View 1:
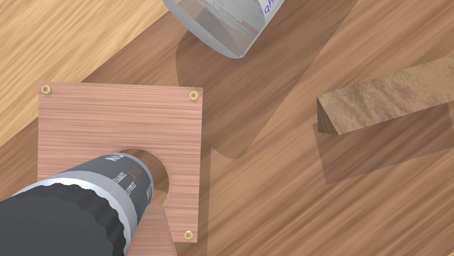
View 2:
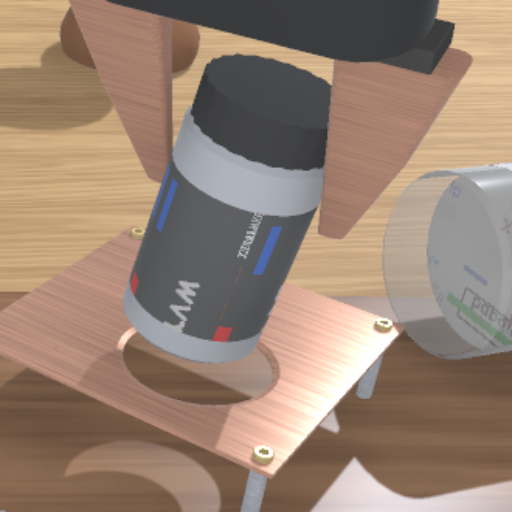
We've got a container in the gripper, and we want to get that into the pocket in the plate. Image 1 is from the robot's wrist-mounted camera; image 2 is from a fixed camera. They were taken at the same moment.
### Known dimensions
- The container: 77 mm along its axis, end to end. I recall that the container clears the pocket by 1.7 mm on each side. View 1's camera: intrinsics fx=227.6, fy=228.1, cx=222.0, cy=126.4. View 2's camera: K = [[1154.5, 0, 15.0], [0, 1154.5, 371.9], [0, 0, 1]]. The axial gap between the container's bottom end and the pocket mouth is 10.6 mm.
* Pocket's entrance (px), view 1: (133, 184)
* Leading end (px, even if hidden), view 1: (117, 187)
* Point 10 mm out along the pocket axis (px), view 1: (126, 188)
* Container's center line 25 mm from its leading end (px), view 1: (102, 202)
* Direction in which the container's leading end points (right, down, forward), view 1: [-0.17, -0.02, 0.98]
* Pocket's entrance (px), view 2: (197, 359)
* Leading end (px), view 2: (188, 322)
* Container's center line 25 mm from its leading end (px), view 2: (215, 254)
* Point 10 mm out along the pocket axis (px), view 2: (202, 331)
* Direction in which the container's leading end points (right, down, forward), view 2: [-0.21, 0.76, 0.62]
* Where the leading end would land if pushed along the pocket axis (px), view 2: (183, 351)
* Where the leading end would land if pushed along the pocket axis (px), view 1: (124, 182)
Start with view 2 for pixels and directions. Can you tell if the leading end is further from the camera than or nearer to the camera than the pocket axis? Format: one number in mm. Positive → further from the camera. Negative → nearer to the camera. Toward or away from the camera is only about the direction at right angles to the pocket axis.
2.8
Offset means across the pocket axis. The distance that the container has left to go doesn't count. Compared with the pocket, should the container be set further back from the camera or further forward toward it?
Further forward
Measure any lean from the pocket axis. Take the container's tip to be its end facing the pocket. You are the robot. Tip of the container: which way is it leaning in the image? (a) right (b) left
b
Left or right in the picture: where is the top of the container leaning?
Right
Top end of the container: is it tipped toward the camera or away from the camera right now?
toward
